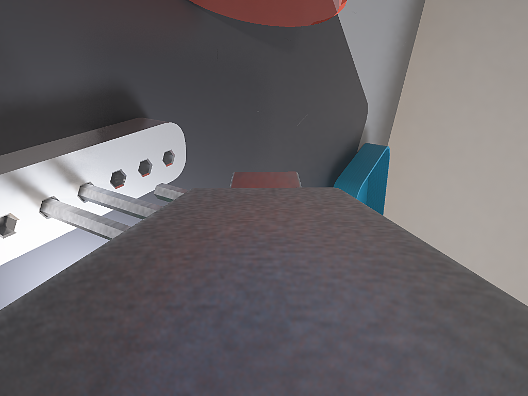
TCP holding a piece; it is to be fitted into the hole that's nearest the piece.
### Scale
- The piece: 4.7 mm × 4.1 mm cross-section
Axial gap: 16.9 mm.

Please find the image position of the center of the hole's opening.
x=118, y=179
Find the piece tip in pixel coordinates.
x=159, y=190
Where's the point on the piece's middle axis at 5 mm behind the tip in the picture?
x=172, y=194
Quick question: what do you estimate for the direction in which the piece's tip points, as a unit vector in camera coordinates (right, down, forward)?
[-0.86, -0.22, 0.46]
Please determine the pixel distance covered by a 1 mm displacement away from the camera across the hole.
2.6
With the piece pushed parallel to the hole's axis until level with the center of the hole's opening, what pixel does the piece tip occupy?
x=118, y=179
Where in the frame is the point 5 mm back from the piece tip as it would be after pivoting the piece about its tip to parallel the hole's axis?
x=172, y=194
